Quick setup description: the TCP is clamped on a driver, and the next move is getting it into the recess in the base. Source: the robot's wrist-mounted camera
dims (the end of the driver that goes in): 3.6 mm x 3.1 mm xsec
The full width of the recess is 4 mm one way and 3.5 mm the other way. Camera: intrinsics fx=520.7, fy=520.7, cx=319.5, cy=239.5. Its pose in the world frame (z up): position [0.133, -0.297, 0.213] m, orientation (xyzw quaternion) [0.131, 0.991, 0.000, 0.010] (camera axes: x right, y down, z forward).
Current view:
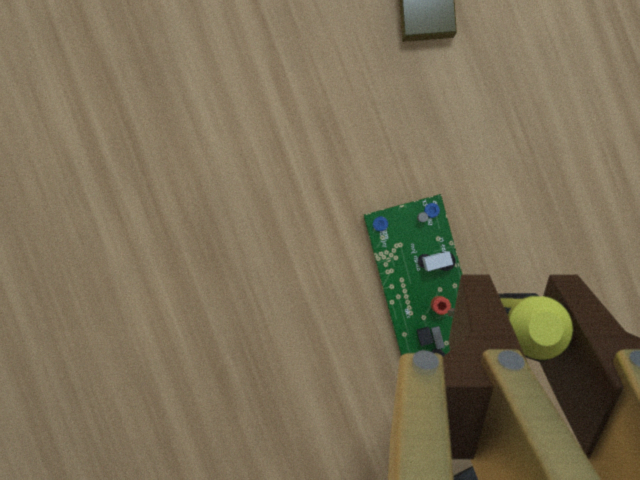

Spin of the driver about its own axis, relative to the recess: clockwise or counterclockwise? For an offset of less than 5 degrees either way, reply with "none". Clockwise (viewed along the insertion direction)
clockwise
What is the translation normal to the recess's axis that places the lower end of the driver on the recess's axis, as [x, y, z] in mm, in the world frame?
[1.0, -1.5, 0.0]
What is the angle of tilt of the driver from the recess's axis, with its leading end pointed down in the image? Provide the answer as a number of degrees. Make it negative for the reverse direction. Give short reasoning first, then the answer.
Leading end at (451, 312)
50 mm back along its center line: (489, 319)
If it were straight, that would be at (494, 339)
The difference has a component of 19.8 px up in the image
At about 3.64 px/mm, that's 19.8 / 3.64 = 5.4 mm
Its tail end leans asin(5.4 / 50) = 6° that way, so its leading end points down in the image
=> +6
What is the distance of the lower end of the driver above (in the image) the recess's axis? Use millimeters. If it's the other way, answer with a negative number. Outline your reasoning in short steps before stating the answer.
Leading end at (451, 312), recess at (442, 306)
Gap along the axis ≈ 10.6 mm
Pushed straight in, it lands at (445, 309)
Its miss has a component of 3.0 px down in the image
Scale that way ≈ 2.56 px/mm
Offset = 3.0 / 2.56 = 1.2 mm
=> -1.2
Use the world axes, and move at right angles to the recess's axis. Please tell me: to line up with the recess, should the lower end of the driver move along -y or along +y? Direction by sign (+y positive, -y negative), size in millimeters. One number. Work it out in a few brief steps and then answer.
Move right ≈ -1.4 mm, along [-0.97, 0.26, 0.00]
Move down in the image ≈ -1.2 mm, along [0.26, 0.97, 0.00]
y: -1.4 × 0.26 + -1.2 × 0.97 = -1.5 mm
=> -1.5
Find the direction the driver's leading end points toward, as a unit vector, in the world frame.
[0.00, 0.11, -0.99]
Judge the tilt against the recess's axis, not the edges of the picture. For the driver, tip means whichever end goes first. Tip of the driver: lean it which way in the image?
Left
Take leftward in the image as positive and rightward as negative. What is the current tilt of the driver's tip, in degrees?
-2°
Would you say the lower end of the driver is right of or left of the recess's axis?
right
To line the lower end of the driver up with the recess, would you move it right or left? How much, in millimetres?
left, 1.4 mm
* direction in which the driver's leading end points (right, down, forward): [0.05, 0.11, 0.99]
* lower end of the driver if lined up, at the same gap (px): (448, 309)
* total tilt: 6 degrees
